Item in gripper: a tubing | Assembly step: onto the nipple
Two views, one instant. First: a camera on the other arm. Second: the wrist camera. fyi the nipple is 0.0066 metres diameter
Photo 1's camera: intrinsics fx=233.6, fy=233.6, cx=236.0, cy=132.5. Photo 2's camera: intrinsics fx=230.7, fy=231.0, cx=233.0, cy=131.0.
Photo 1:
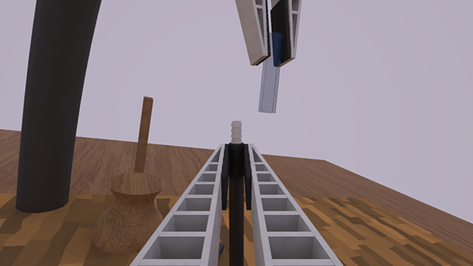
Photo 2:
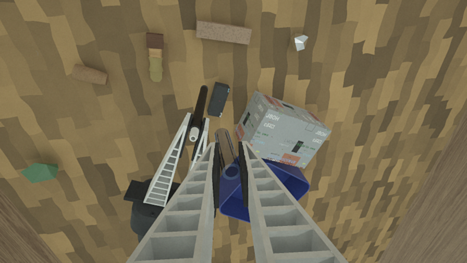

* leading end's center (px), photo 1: (266, 112)
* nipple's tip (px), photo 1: (236, 121)
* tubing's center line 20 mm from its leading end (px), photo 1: (270, 79)
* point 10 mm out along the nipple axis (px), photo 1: (236, 103)
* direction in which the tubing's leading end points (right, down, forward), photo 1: [-0.10, 0.99, 0.04]
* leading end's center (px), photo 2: (221, 134)
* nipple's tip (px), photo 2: (193, 138)
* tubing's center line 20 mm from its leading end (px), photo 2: (225, 147)
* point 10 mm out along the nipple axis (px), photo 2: (191, 145)
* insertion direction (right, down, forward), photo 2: [-0.04, -0.47, 0.88]
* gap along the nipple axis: 4 mm
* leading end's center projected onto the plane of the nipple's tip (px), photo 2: (221, 131)
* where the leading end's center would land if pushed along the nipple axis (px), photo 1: (266, 119)
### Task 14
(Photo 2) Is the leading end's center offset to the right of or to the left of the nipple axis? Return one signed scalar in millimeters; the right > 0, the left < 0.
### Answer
21
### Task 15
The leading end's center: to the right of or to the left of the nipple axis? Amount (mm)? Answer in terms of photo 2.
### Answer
21 mm right
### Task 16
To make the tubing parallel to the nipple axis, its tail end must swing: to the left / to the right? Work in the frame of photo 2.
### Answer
left
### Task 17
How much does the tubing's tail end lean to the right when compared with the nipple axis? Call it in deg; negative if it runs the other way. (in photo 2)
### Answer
6
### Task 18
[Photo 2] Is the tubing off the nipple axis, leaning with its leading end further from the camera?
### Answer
yes
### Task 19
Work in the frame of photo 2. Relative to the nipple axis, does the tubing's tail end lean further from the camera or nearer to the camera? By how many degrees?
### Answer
4° nearer
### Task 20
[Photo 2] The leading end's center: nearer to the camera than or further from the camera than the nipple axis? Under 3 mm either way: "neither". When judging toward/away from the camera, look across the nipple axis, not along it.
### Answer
nearer
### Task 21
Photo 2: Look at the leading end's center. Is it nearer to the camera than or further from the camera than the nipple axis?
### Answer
nearer
